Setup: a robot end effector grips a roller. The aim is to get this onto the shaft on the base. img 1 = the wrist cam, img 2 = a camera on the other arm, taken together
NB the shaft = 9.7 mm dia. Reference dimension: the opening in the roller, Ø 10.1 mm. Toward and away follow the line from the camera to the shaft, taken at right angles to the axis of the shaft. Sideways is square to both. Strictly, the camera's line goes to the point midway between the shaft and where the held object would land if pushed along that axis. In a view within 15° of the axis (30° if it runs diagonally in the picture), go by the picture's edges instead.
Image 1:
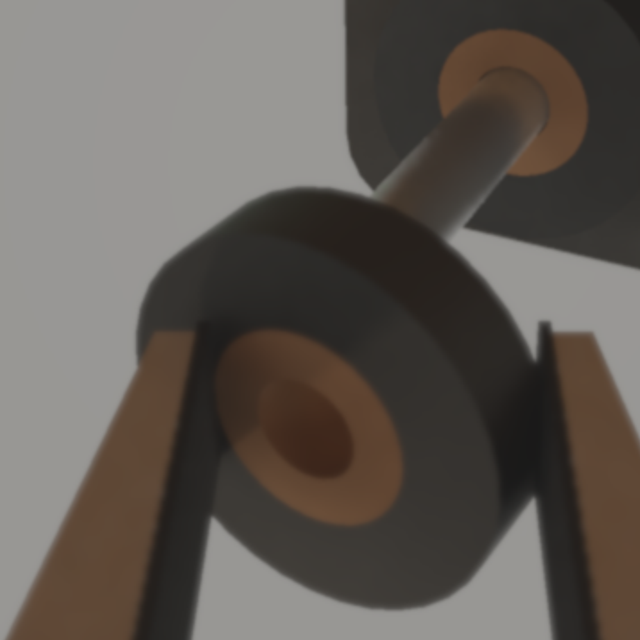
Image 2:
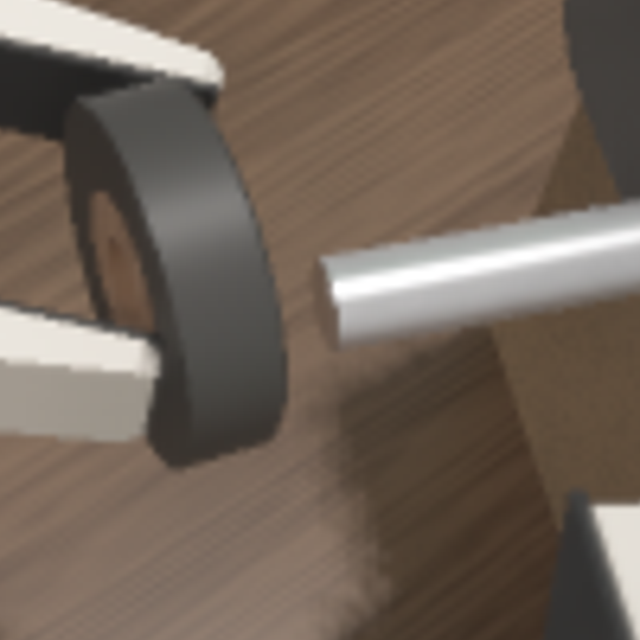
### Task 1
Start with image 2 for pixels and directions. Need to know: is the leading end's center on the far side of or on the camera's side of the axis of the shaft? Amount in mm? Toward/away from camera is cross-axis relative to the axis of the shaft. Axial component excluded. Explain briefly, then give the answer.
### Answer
Image 2: leading end at (218, 260), shaft at (325, 305)
Image 1: leading end at (366, 369), shaft at (355, 281)
Let g be the gap along the axis, d the offset away from image 2's camera, and s the offset downward in image 2
s ≈ -6.3 mm
In image 2 it looks 9.7 mm out along the axis: 0.97 g + 0.24 d = 9.7
In image 1 it looks 5.4 mm out along the axis: 0.66 g - 0.75 d + 0.09 s = 5.4
Solving: g = 9.8 mm, d = 0.7 mm
=> Far side, 0.7 mm

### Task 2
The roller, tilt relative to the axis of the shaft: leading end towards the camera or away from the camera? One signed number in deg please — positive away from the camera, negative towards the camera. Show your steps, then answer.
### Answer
If it were straight, the roller would be seen about 79° from end-on
It's seen about 75° from end-on
Its rear end leans 79 - 75 = 4° towards the camera, so its leading end points away from the camera
=> 4

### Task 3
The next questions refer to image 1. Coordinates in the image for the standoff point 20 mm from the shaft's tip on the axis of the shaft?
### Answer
(255, 394)

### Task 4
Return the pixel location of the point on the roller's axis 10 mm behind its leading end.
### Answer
(305, 429)

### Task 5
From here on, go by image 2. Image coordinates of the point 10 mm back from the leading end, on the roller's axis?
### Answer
(125, 286)

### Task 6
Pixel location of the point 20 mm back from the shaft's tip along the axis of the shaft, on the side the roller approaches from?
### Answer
(132, 339)

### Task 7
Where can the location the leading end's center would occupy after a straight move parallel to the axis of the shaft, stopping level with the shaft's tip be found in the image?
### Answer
(312, 244)

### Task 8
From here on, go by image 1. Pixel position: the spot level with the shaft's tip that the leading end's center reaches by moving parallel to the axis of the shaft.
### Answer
(410, 314)

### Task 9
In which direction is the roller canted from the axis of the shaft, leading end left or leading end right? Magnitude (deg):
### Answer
Right, 5°
